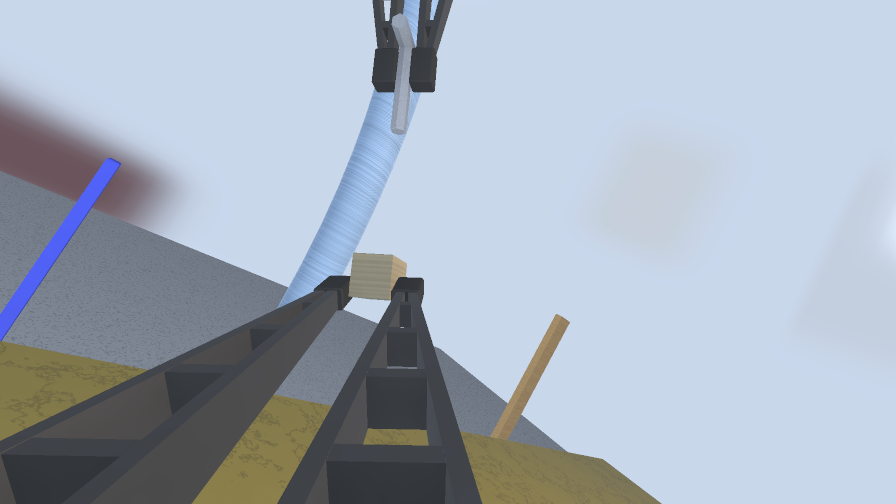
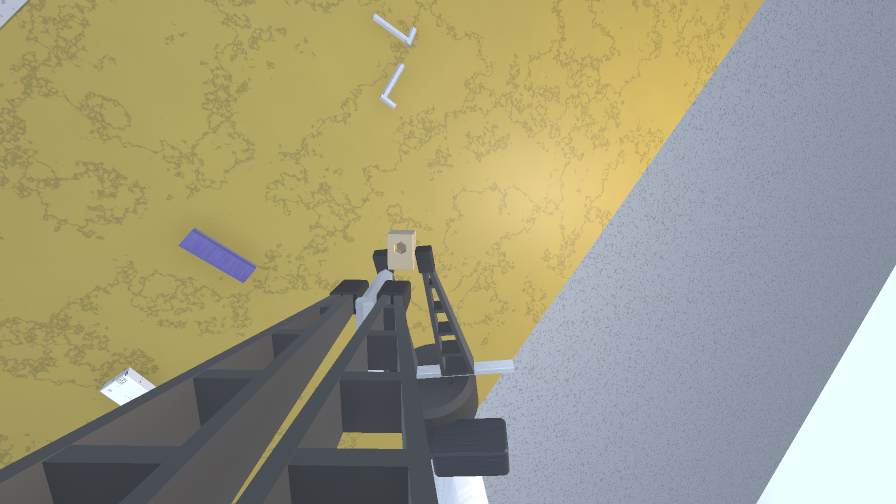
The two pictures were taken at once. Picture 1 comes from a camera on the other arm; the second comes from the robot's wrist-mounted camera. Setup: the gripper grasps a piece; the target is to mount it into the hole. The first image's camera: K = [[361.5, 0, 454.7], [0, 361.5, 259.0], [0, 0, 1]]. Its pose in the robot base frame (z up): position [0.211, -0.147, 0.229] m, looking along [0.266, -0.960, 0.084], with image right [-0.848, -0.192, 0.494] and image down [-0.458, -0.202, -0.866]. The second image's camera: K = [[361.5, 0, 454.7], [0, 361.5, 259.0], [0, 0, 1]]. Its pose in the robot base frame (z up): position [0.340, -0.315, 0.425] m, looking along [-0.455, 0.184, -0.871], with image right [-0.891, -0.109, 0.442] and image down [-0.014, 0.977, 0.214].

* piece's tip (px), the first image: (398, 131)
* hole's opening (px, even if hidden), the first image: (383, 259)
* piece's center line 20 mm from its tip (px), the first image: (402, 87)
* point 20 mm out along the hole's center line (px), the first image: (388, 210)
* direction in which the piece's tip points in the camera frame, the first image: [-0.08, 0.99, -0.15]
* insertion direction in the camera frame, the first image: [-0.07, 0.99, -0.15]
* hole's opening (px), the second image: (400, 248)
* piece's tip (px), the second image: (385, 276)
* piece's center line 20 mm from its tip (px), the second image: (377, 290)
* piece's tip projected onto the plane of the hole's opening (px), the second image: (402, 250)
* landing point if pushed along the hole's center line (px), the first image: (385, 258)

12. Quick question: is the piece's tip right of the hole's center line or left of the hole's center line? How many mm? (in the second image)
right, 1.0 mm

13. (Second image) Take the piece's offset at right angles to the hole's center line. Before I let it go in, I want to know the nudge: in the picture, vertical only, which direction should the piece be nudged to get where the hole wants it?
Up

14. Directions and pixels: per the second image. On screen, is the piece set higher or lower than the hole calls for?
lower

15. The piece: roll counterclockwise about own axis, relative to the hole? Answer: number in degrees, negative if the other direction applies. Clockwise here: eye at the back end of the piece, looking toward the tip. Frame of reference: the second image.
0
